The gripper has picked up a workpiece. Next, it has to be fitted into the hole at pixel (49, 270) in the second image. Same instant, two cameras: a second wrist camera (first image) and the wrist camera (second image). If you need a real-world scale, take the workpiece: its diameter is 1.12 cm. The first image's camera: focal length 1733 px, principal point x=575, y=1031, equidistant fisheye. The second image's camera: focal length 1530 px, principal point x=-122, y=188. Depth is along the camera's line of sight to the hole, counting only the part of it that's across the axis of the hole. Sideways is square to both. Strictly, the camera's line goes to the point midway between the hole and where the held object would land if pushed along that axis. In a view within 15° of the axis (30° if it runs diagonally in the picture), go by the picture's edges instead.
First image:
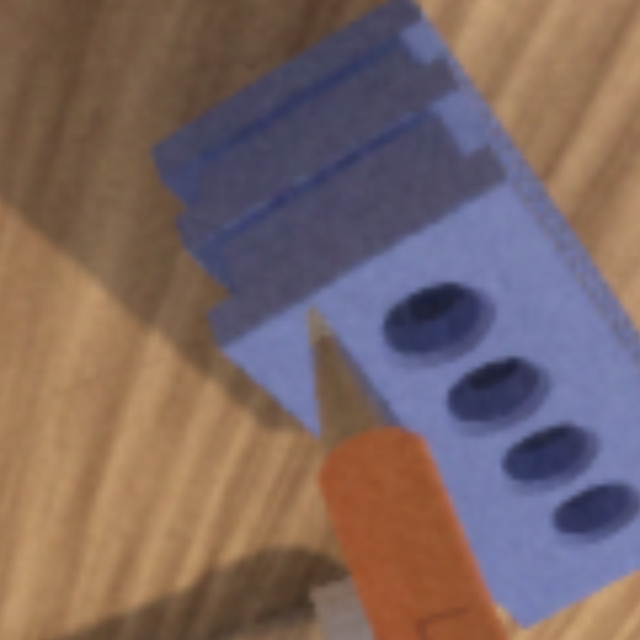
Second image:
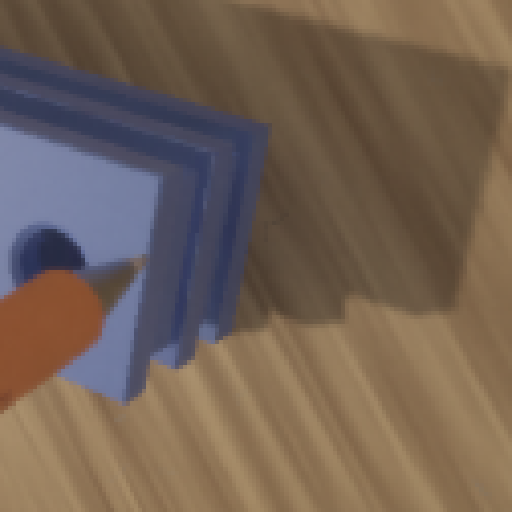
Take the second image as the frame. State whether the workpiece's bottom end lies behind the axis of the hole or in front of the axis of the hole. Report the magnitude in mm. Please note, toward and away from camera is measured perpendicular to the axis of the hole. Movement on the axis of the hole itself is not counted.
In front, 17.3 mm
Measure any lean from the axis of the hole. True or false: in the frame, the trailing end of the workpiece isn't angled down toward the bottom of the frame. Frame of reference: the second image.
False
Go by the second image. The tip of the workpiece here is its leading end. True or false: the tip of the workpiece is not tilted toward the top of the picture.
False
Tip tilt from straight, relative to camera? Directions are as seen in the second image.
1.6° away from the camera.
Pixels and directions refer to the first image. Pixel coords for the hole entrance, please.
x=435, y=327
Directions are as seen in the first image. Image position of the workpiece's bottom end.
x=311, y=310
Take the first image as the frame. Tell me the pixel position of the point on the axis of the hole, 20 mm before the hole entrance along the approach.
x=494, y=460
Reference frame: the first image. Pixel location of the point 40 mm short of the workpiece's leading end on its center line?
x=426, y=602
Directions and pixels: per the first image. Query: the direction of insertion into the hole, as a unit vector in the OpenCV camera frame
[-0.35, -0.90, 0.27]
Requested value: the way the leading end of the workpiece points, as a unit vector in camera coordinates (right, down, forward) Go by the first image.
[-0.34, -0.88, 0.32]
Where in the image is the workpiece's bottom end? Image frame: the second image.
x=144, y=258
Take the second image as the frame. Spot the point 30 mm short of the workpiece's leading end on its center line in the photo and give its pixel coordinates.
x=36, y=330
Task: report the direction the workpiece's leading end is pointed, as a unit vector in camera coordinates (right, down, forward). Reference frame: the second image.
[0.58, -0.26, 0.77]
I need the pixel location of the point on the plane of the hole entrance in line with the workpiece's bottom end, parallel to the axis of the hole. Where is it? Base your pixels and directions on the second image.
x=154, y=253
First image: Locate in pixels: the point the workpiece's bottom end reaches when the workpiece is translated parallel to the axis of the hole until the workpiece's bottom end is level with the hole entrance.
x=305, y=293
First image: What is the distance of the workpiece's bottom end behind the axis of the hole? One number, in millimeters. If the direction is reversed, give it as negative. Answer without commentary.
-13.8
